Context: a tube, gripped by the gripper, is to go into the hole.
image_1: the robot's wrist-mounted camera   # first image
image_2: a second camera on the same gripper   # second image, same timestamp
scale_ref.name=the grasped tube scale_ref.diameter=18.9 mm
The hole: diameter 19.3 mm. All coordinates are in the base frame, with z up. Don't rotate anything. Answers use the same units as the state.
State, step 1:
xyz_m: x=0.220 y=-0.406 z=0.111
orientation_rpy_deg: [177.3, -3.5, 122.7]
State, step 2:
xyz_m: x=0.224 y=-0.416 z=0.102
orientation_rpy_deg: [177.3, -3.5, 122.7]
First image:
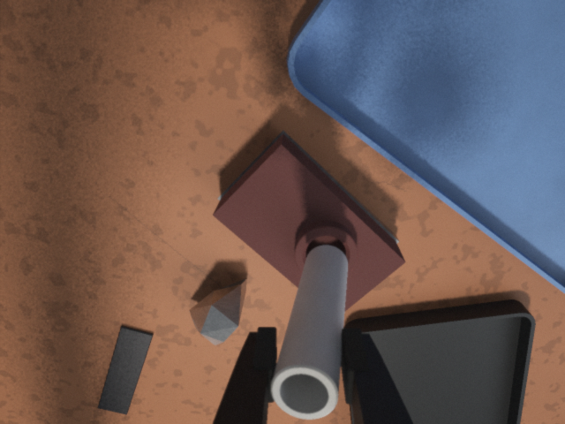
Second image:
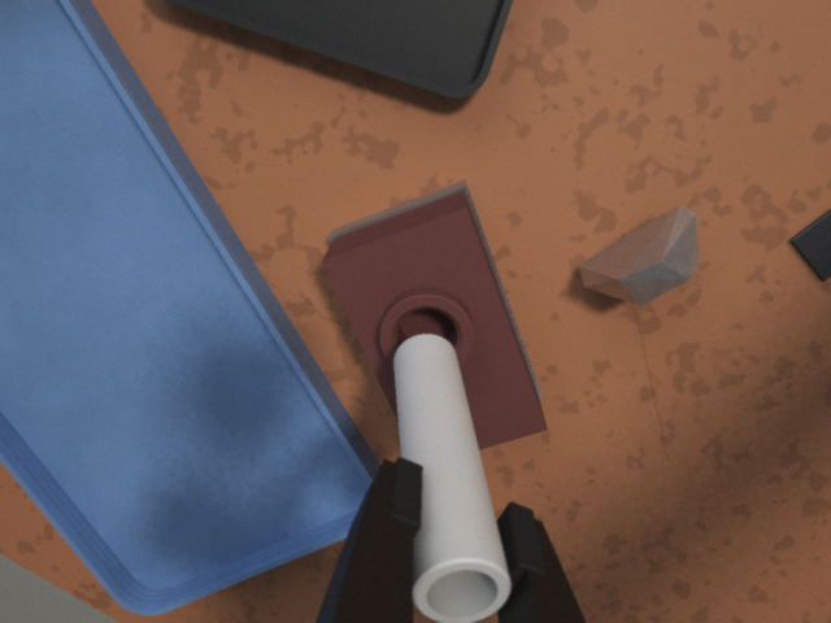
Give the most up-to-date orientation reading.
[177.3, -3.5, 122.7]
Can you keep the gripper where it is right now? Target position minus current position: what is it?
x=0.000 y=0.000 z=0.000
